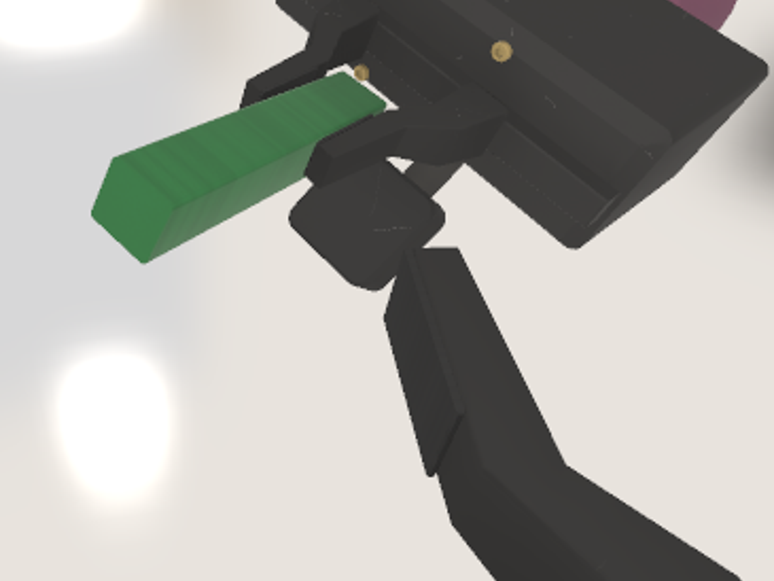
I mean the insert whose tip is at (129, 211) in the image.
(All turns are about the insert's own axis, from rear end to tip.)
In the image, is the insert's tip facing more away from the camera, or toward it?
toward

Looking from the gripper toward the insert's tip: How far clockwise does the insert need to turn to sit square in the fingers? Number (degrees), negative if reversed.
0
